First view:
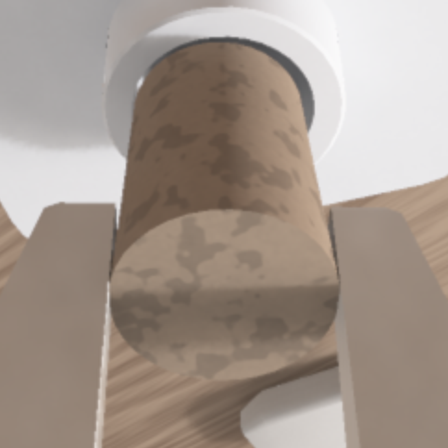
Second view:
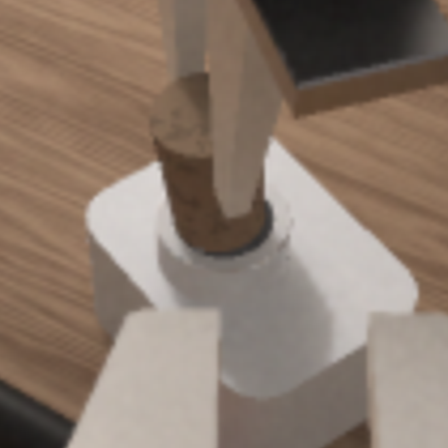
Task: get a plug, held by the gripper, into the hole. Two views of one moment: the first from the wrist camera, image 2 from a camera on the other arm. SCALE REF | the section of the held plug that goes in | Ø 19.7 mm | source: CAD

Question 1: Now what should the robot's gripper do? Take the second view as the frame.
Swing the plug's back end 5° right, pivoting on its tip. Move the plug 0.9 mm right and 1.0 mm to the far side. Then guide it straight in.
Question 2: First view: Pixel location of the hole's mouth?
[223, 111]
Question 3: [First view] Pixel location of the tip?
[217, 115]
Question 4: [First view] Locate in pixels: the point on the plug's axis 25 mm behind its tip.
[223, 265]
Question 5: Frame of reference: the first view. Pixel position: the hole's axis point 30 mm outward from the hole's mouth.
[226, 315]
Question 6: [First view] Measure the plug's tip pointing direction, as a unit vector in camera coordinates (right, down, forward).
[-0.02, -0.63, 0.78]
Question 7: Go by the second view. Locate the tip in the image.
[219, 214]
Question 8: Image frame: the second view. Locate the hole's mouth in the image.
[223, 218]
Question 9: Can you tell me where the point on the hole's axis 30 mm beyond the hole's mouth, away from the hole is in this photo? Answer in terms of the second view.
[225, 113]
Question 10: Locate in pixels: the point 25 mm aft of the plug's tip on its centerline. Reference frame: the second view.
[207, 130]
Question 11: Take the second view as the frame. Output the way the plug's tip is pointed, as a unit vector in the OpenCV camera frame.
[0.05, 0.56, 0.83]
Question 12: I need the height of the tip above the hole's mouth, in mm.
2.2 mm
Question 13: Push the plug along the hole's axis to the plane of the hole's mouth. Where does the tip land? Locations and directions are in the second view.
[219, 221]
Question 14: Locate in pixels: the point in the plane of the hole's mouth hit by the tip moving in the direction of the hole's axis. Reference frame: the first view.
[217, 103]
